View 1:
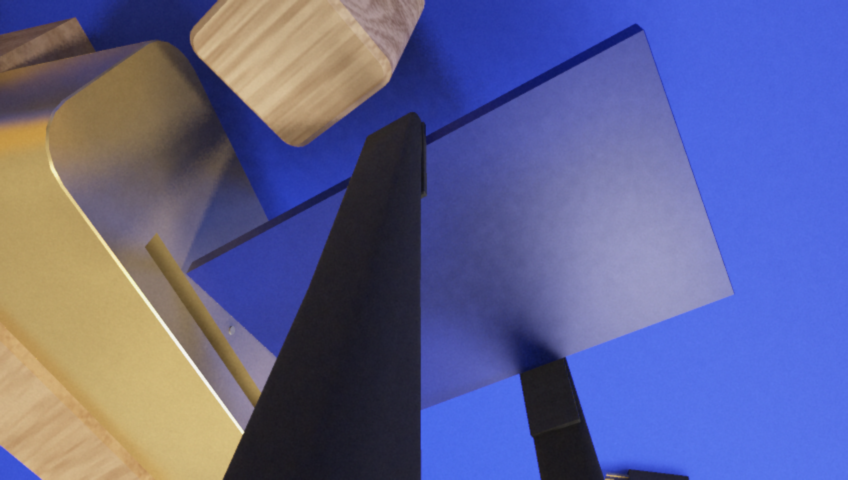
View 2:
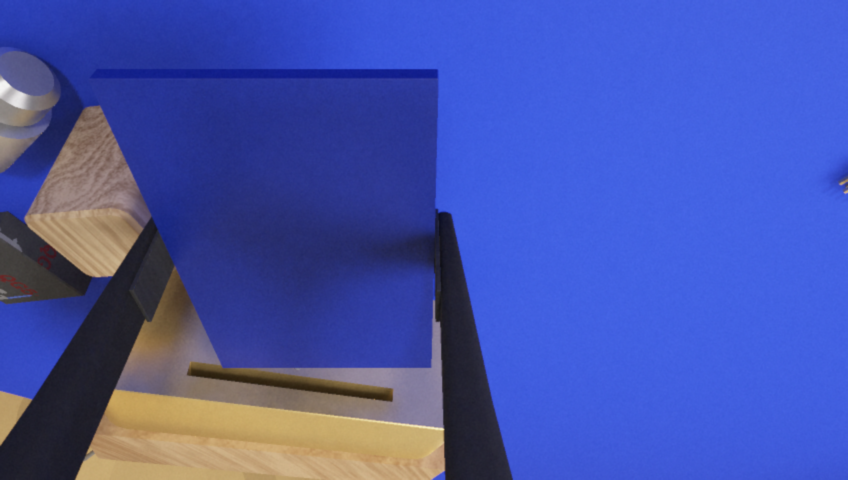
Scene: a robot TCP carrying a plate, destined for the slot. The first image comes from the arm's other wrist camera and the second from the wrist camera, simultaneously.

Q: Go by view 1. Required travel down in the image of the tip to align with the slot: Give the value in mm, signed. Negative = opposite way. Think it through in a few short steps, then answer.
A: Tip at (283, 357), slot at (222, 346)
Gap along the axis ≈ 11.2 mm
Pushed straight in, it lands at (242, 358)
Its miss has a component of 12.5 px down in the image
Scale that way ≈ 4.28 px/mm
Offset = 12.5 / 4.28 = 2.9 mm
Answer: -2.9
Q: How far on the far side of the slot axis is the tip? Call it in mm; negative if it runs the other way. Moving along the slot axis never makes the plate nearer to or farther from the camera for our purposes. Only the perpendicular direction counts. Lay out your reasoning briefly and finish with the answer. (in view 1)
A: View 1: tip at (283, 357), slot at (222, 346)
View 2: tip at (328, 362), slot at (295, 382)
Let g be the gap along the axis, d the offset away from view 1's camera, and s the offset downward in view 1
s ≈ 2.9 mm
In view 1 it looks 14.0 mm out along the axis: 0.82 g + 0.58 d - 0.01 s = 14.0
In view 2 it looks 7.6 mm across the axis (right is positive): 0.63 d + 0.77 s = 7.6
Solving: g = 11.1 mm, d = 8.5 mm
Answer: 8.5
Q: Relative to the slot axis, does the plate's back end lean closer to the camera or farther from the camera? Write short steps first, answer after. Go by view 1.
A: If it were straight, the plate would be seen about 61° from end-on
It's seen about 55° from end-on
Its back end leans 61 - 55 = 6° closer to the camera, so its tip points farther from the camera
Answer: Closer
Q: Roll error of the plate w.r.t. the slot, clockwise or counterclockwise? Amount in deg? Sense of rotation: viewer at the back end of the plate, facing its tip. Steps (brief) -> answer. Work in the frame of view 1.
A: Across its tip, its midline runs from (188, 268) to (358, 427)
Matched to the slot, that would run from (188, 268) to (358, 427)
So it's rolled about 0°
Answer: 0 deg
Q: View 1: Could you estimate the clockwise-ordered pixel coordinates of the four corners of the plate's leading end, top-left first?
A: (191, 262), (359, 421), (357, 433), (185, 274)
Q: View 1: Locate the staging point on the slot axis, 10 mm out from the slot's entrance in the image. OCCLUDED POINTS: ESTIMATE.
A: (260, 345)
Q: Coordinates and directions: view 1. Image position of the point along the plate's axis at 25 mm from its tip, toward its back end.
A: (370, 319)
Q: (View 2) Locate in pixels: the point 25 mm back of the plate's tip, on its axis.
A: (317, 313)
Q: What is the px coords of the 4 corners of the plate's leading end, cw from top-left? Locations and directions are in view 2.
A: (226, 357), (431, 357), (431, 368), (222, 368)
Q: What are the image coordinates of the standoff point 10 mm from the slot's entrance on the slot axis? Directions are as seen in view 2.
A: (298, 370)
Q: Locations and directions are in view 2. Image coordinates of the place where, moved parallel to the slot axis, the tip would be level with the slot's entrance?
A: (322, 375)
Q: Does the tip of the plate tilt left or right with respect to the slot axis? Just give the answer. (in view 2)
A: Right
